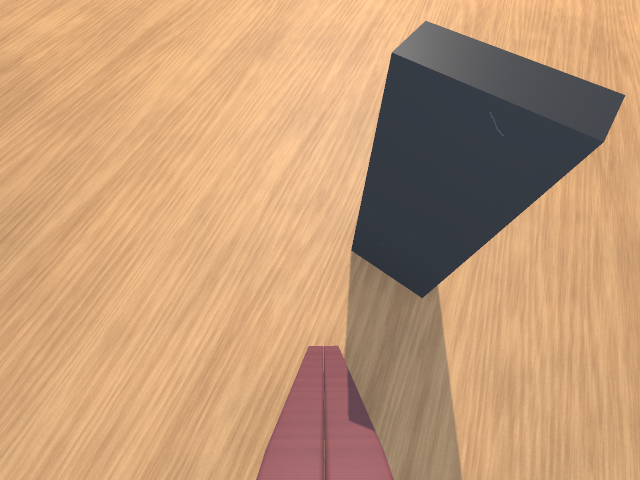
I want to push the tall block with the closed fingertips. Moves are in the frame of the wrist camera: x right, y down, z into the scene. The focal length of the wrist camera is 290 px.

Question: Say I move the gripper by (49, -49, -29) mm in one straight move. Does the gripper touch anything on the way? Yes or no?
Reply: Yes
